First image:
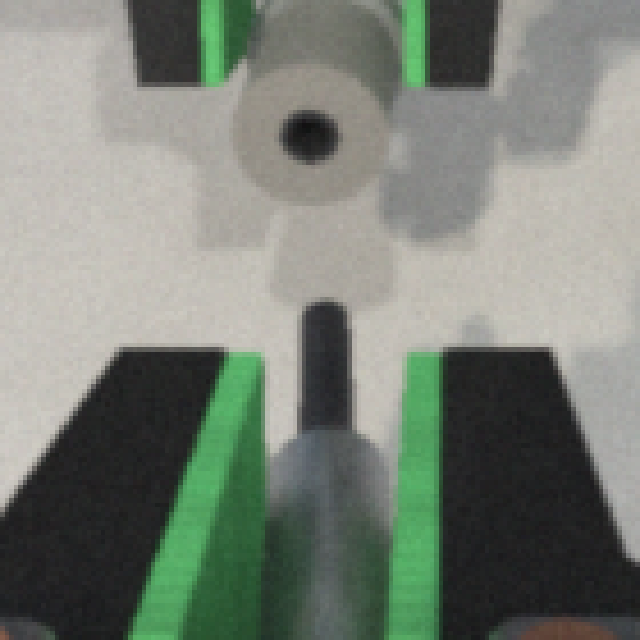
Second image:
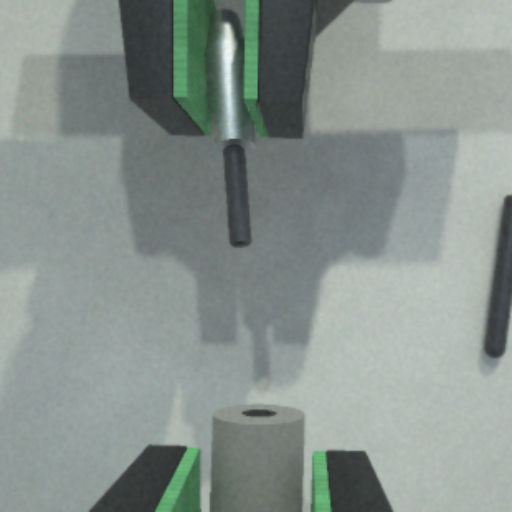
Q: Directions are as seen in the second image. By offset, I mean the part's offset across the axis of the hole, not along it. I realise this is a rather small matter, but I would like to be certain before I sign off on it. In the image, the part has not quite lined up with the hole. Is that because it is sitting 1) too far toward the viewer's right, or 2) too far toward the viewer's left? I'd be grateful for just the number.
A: 2
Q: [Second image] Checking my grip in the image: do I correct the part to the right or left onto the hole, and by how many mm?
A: Right, 4 mm
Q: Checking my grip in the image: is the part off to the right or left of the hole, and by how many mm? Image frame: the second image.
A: Left, 4 mm
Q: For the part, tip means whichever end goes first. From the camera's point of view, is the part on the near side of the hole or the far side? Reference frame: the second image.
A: The far side.
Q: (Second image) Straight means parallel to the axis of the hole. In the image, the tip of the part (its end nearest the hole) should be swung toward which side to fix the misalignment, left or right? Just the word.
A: left
